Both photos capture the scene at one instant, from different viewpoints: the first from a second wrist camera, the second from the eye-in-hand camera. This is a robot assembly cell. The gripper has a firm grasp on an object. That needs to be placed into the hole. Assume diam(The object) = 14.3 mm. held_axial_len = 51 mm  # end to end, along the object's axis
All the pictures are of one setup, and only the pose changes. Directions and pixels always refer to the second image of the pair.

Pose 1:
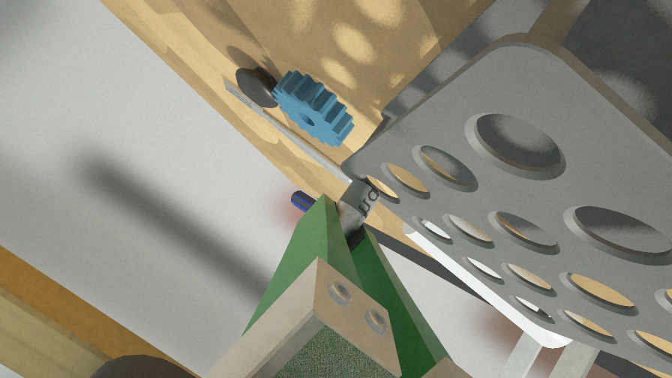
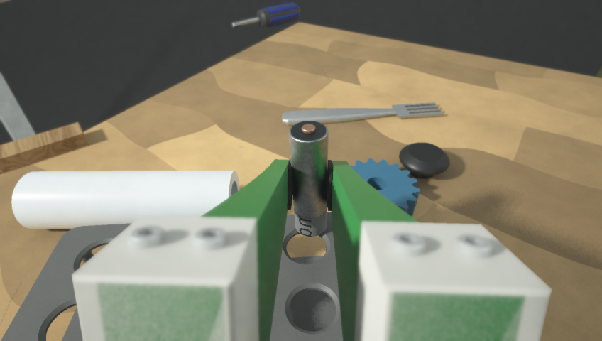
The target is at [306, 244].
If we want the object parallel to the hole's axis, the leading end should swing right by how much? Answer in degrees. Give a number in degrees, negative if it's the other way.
-1
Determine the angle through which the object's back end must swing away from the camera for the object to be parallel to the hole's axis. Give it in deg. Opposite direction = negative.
0
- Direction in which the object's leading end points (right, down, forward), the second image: [0.04, 0.78, 0.63]

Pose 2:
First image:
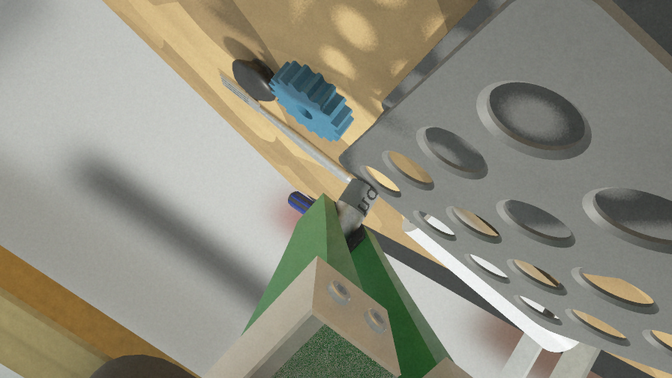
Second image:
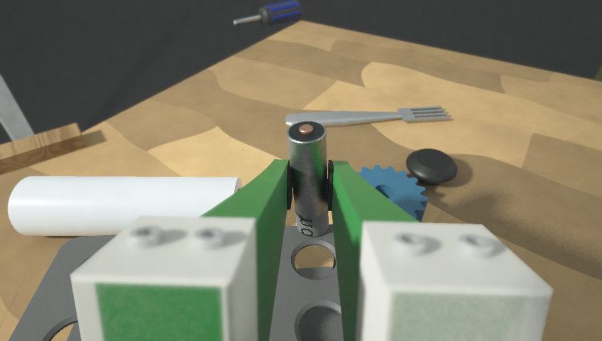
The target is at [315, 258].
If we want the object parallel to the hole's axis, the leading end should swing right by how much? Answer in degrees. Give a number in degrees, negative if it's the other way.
-4
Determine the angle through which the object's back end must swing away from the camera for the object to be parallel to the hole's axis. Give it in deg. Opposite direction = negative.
0
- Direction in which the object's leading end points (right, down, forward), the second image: [0.07, 0.77, 0.63]

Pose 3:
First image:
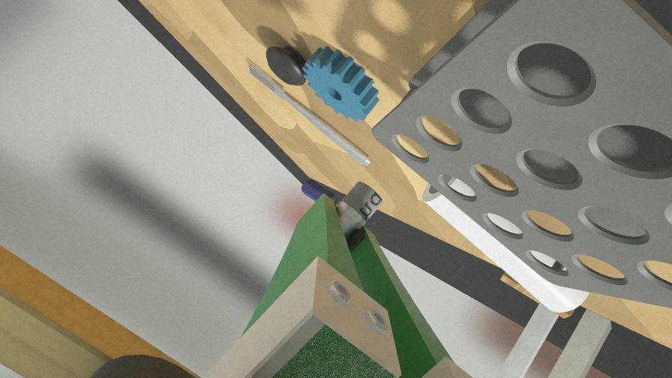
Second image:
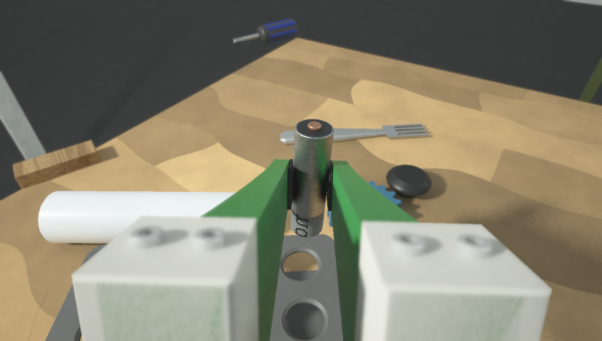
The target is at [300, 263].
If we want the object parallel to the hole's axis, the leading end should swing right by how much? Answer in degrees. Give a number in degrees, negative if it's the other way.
3
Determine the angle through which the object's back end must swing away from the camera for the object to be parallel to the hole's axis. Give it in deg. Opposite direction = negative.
-3
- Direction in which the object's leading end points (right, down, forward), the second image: [-0.05, 0.81, 0.59]

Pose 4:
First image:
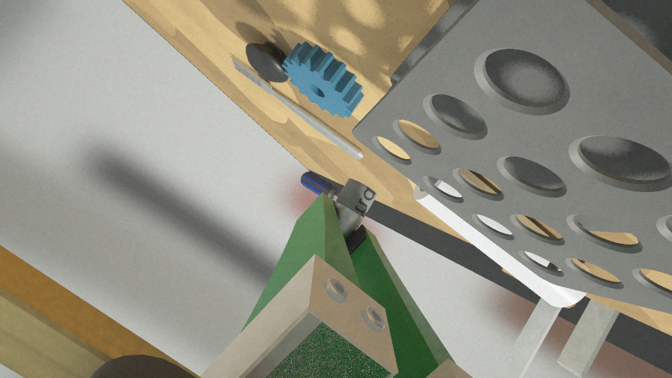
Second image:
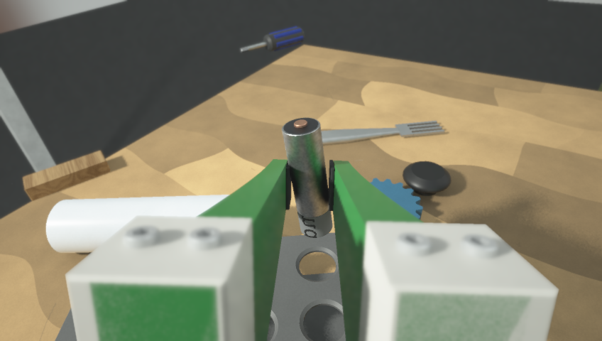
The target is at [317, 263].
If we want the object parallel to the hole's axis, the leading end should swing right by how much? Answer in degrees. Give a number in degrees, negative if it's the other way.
-5
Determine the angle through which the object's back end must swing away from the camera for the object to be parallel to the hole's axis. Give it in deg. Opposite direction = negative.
-4
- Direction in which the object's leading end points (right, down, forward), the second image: [0.14, 0.83, 0.54]
